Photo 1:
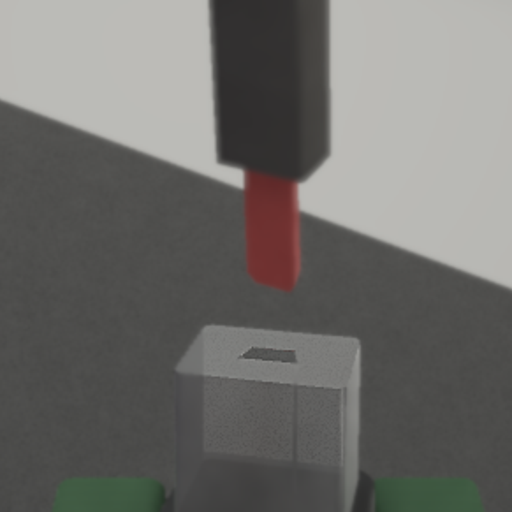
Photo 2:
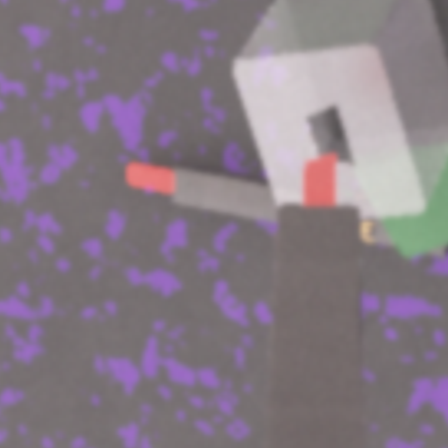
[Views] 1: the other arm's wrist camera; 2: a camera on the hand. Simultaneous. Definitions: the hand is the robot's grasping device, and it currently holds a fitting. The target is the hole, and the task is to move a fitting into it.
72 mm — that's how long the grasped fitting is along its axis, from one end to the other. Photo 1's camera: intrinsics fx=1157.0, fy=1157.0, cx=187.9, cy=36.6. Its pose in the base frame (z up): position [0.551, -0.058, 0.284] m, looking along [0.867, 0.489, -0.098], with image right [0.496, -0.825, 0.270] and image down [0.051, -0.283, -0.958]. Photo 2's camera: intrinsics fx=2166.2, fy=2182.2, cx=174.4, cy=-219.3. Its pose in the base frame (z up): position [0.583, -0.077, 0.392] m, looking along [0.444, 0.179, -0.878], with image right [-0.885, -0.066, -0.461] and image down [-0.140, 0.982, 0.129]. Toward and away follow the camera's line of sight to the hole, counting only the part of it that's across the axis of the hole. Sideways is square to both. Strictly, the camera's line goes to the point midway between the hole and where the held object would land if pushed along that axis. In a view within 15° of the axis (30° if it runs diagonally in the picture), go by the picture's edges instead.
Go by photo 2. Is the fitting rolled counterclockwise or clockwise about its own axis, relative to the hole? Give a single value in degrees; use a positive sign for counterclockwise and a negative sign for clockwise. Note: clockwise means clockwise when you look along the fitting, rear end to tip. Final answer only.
-17
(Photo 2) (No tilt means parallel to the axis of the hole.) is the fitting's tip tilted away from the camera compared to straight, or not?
yes
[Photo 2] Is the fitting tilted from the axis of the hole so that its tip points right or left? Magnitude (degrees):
12° left
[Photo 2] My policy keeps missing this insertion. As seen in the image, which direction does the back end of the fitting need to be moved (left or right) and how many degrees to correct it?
Left, 12 degrees
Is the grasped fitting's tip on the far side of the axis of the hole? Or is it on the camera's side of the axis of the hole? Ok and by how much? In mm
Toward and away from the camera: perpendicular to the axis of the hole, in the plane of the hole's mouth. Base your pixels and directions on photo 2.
1.5 mm to the camera's side
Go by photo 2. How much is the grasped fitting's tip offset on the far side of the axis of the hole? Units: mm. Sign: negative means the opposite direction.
-1.5
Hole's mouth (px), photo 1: [270, 354]
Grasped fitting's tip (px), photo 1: [277, 282]
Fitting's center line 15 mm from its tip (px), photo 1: [272, 116]
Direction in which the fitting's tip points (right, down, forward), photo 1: [0.05, 0.92, 0.38]
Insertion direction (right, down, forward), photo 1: [0.00, 1.00, 0.10]
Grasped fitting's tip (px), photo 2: [319, 174]
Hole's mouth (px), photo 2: [328, 136]
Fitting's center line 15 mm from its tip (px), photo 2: [317, 285]
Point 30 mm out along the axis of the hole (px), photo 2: [191, 390]
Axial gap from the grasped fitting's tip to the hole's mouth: 6.7 mm
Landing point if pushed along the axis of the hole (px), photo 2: [345, 126]
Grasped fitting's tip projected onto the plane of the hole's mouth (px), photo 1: [276, 362]
